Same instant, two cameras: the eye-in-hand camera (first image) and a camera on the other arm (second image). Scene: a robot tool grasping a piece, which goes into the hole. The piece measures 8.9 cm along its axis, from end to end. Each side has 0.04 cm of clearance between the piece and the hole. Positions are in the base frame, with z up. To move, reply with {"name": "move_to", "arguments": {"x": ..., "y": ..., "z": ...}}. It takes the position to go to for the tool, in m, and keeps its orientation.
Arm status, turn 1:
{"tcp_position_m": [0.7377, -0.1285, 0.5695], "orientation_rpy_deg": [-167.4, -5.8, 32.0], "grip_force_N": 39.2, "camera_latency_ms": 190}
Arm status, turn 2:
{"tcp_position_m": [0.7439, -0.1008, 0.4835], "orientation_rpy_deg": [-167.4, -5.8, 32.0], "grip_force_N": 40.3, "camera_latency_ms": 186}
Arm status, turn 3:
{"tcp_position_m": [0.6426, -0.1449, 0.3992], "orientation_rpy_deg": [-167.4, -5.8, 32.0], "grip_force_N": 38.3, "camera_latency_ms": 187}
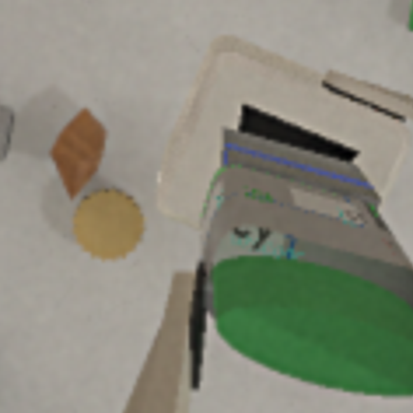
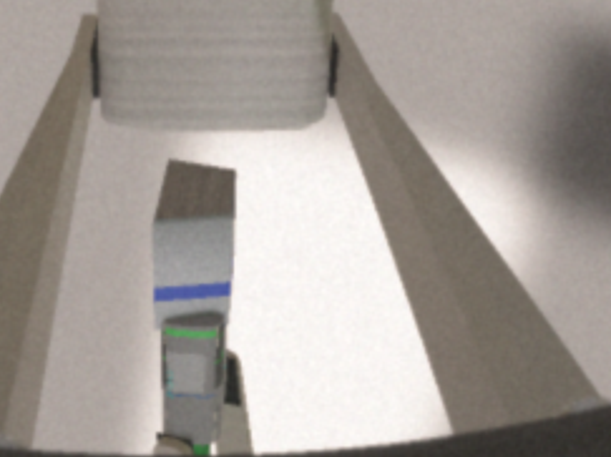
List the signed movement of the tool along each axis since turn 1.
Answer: [-0.0951, -0.0164, -0.1703]
